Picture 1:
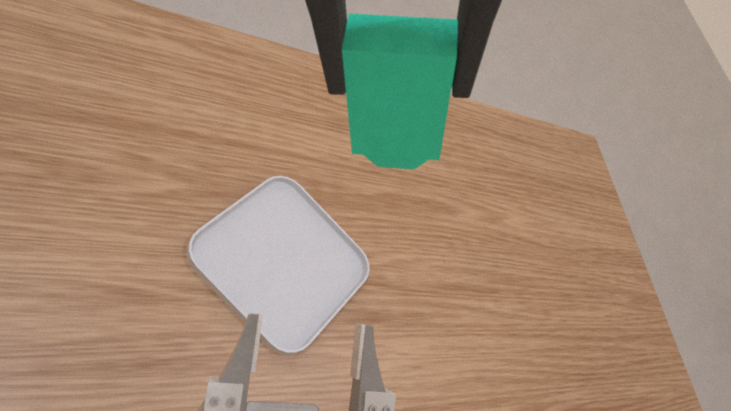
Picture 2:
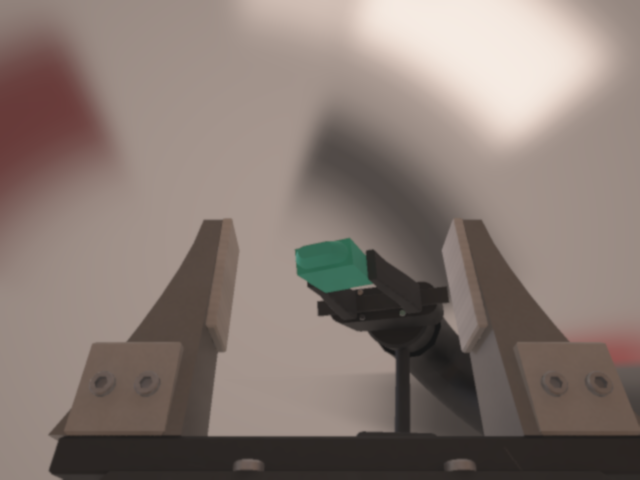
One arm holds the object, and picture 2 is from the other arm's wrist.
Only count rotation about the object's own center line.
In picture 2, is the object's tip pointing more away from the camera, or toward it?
toward

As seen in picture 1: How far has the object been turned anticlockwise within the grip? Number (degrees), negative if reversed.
-3
